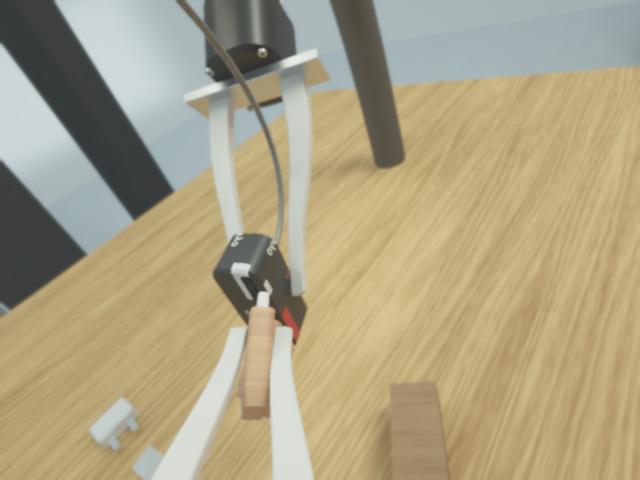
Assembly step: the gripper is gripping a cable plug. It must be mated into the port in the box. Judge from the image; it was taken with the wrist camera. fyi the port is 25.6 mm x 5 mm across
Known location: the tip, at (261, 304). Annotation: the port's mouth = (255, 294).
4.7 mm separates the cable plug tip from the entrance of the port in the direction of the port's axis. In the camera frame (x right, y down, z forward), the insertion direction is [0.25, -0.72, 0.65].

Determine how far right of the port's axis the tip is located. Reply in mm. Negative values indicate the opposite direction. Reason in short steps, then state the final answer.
Tip at (261, 304), port at (255, 294)
Gap along the axis ≈ 4.7 mm
Pushed straight in, it lands at (265, 296)
Its miss has a component of 10.0 px right
Scale that way ≈ 2.13 px/mm
Offset = 10.0 / 2.13 = 4.7 mm
=> 4.7
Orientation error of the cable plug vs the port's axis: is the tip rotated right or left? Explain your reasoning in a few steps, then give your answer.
Tip at (261, 304)
30 mm back along its center line: (256, 371)
If it were straight, that would be at (236, 366)
The difference has a component of 20.9 px right
At about 2.44 px/mm, that's 20.9 / 2.44 = 8.6 mm
Its back end leans asin(8.6 / 30) = 17° that way, so its tip points left
=> left
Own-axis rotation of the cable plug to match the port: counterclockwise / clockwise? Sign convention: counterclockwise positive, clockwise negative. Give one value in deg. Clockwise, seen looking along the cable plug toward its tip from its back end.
28
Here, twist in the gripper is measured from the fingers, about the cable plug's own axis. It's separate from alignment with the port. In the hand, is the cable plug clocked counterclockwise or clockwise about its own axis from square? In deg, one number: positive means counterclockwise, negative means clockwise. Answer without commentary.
-11
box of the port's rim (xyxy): [241, 277, 268, 309]
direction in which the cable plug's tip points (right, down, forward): [-0.01, -0.81, 0.59]
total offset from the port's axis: 5.0 mm
